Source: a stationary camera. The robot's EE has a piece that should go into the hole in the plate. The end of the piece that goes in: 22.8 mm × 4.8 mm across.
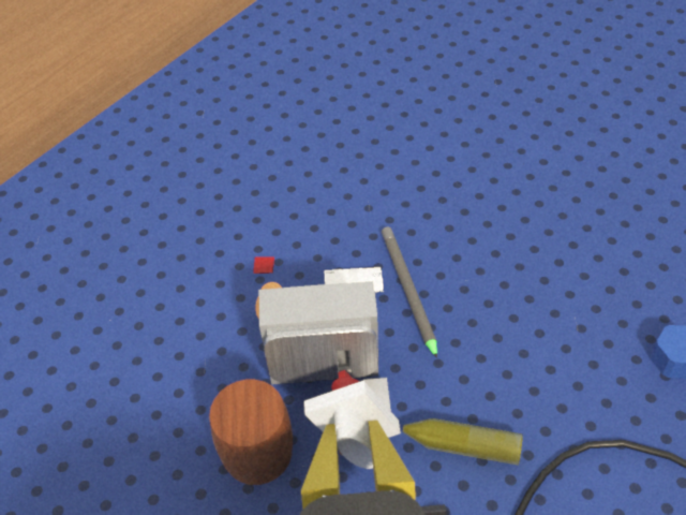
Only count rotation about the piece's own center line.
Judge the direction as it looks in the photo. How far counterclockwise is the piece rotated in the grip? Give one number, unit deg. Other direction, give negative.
23
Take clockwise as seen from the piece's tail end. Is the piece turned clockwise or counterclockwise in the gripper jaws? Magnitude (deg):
23° counterclockwise
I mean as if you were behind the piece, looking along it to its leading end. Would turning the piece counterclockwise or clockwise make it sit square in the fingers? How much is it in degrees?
23° clockwise
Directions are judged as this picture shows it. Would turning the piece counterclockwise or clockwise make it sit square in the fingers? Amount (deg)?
23° clockwise
